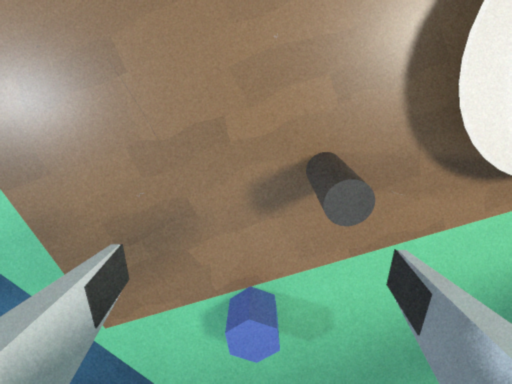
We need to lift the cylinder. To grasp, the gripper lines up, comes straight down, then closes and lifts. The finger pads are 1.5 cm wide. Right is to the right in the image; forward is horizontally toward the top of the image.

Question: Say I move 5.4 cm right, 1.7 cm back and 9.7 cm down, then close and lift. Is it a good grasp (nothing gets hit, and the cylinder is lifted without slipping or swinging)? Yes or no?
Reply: Yes
